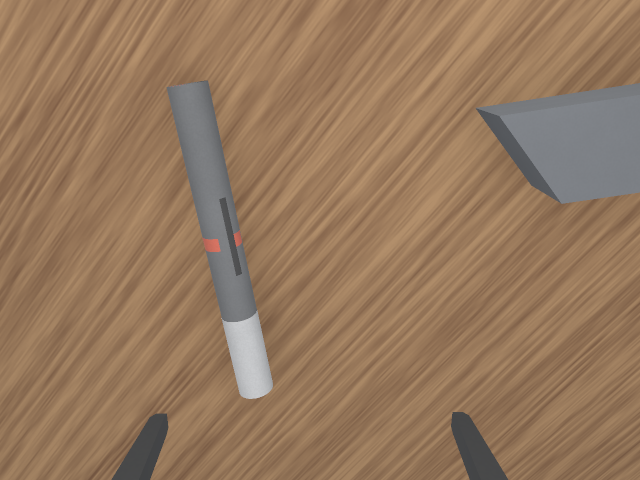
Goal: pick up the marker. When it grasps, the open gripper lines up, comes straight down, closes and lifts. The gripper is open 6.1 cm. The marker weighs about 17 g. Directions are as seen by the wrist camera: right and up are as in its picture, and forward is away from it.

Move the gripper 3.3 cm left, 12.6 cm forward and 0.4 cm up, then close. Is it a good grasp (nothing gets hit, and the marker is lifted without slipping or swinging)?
Yes

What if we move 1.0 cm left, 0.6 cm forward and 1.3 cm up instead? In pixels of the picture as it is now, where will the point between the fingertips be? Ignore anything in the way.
(268, 353)

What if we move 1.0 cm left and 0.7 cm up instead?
(264, 388)

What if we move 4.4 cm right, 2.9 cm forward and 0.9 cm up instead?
(476, 348)

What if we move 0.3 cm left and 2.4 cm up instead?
(298, 307)

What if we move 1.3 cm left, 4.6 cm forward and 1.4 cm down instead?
(269, 413)

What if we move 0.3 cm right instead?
(325, 420)
